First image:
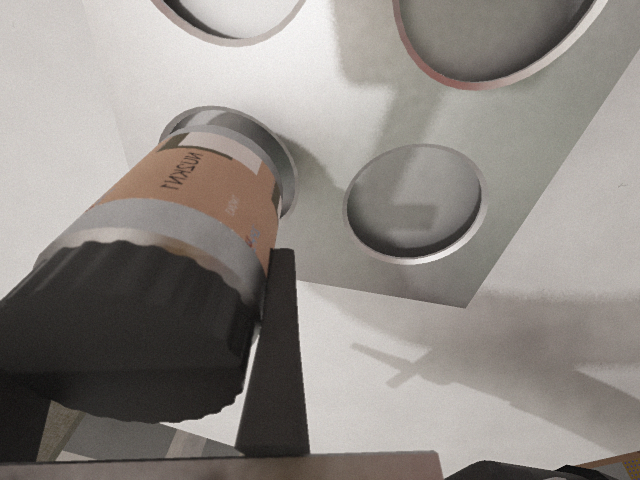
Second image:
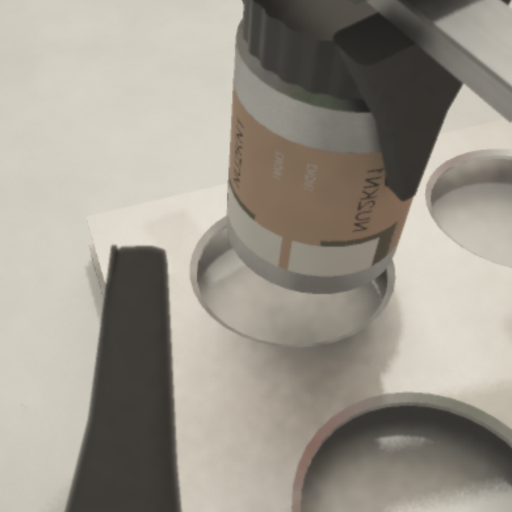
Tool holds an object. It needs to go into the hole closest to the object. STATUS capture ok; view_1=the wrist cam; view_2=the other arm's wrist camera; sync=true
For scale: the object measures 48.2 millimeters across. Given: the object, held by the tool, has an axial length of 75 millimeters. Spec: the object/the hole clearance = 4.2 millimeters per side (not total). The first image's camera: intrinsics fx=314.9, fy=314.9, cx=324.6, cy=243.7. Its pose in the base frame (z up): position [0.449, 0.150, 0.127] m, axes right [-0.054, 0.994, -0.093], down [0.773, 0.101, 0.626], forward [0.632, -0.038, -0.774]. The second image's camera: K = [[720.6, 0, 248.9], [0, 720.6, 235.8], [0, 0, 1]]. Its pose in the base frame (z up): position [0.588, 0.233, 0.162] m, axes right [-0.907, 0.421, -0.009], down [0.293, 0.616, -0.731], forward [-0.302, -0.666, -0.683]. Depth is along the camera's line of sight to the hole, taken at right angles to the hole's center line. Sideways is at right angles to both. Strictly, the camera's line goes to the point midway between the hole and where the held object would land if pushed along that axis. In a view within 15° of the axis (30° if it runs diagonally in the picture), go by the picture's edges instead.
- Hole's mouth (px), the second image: (291, 265)

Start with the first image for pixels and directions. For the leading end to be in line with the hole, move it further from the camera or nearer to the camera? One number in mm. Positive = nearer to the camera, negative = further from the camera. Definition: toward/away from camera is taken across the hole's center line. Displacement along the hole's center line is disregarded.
-4.9
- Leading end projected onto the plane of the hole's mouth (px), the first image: (231, 171)
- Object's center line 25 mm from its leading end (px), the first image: (200, 224)
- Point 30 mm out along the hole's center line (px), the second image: (295, 186)

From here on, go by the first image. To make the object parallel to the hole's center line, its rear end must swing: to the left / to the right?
Left

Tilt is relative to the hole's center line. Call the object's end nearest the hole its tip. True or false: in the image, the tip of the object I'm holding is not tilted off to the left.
False
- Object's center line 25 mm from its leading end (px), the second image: (323, 164)
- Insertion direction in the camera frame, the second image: [0.01, 0.73, 0.68]
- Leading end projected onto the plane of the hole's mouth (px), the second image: (308, 265)
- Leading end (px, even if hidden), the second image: (311, 230)
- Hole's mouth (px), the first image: (228, 180)

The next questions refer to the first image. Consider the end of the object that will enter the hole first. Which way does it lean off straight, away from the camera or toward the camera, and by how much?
Away from the camera, 5°

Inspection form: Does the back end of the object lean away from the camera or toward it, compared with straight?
The back end leans 5° toward the camera.
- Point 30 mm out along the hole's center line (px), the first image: (200, 220)
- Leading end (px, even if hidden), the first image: (220, 187)
